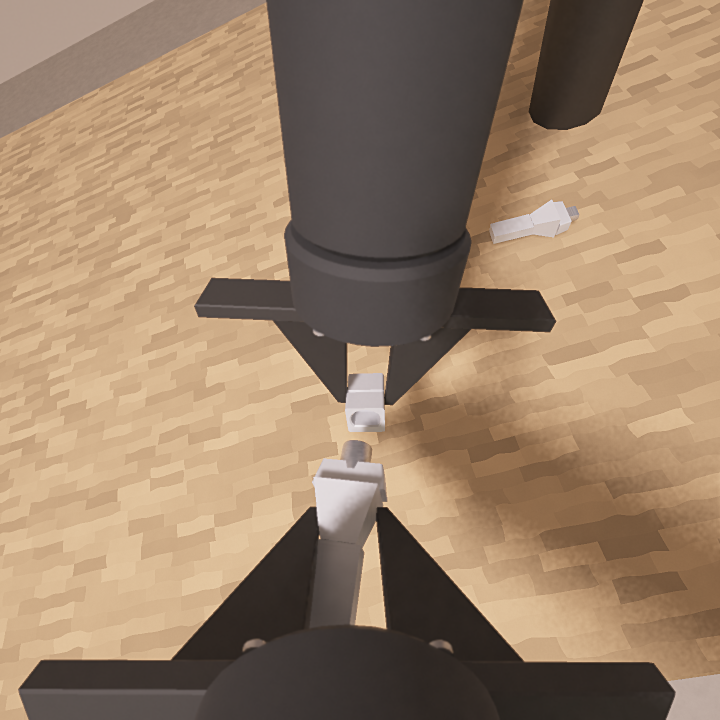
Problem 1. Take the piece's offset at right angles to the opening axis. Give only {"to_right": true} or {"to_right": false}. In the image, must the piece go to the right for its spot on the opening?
{"to_right": true}

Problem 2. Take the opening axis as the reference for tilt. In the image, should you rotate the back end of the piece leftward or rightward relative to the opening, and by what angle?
Rightward, 6°

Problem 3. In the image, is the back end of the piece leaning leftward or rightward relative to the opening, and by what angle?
Leftward, 6°

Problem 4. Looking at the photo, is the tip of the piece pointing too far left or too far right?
It's pointing too far right.

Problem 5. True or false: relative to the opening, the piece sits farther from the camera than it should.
False

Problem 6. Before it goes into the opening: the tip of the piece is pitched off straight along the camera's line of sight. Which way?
Toward the lens

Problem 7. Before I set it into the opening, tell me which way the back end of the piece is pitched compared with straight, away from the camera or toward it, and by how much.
Away from the camera by 7°
